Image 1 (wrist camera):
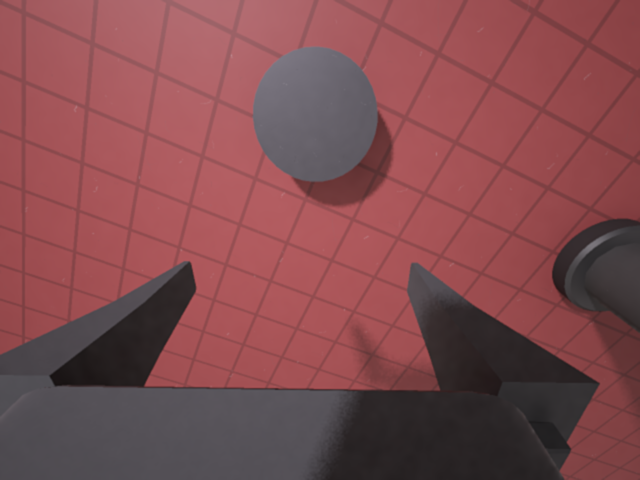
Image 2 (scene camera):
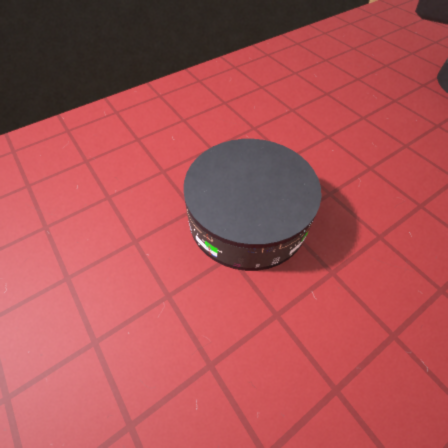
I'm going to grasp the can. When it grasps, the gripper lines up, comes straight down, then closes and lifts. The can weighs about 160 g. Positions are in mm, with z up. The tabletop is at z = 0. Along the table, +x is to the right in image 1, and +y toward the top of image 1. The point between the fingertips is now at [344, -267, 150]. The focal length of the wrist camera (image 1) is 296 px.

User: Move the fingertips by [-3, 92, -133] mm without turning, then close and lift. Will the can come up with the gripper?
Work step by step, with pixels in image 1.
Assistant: Open fingertips: [243, 55] and [371, 55]
Their height above the table: 18 mm
Way in: clear.
The fingers overlap it by 17 mm from their tips.
They meet a corner or a slope.
That's too steep for friction to hold.
Answer: No.
